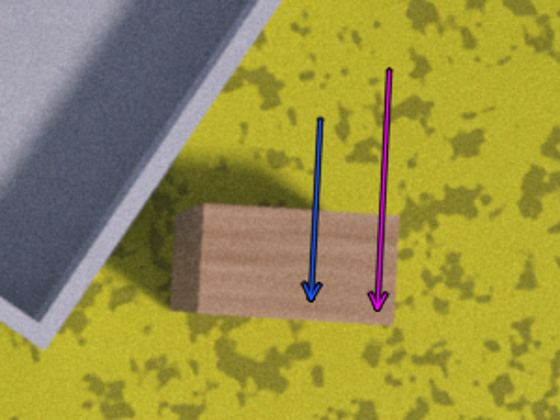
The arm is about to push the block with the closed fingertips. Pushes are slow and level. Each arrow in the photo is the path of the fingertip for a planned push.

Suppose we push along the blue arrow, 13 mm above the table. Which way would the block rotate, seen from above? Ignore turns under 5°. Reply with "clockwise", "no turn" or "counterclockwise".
clockwise
